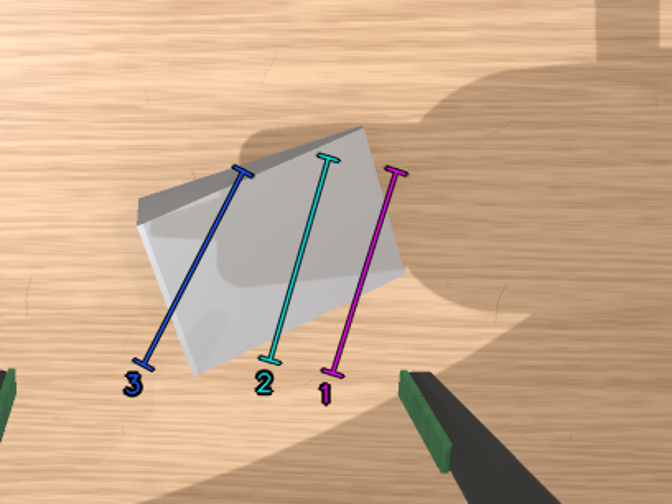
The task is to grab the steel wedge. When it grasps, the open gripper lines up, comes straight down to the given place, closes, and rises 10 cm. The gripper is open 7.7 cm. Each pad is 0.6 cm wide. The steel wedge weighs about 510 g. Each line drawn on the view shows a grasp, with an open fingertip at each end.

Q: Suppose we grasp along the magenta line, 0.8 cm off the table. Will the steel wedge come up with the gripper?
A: No
